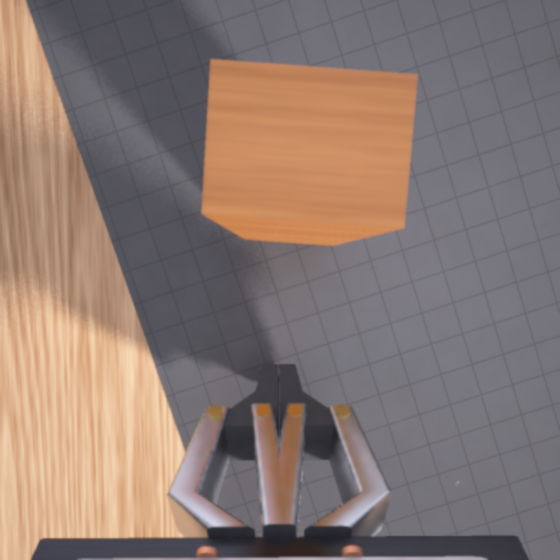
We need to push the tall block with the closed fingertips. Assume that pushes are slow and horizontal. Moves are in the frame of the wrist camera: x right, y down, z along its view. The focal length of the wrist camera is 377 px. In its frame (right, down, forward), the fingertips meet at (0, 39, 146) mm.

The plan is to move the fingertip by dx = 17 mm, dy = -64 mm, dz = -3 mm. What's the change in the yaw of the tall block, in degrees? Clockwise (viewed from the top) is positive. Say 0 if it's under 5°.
-31
